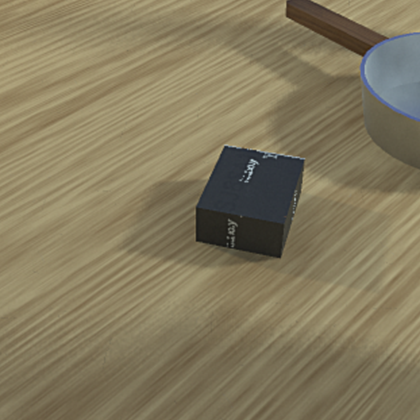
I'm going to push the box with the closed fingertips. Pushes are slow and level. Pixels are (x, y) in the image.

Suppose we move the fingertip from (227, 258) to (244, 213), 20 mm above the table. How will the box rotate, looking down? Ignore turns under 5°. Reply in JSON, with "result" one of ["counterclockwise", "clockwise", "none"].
{"result": "none"}
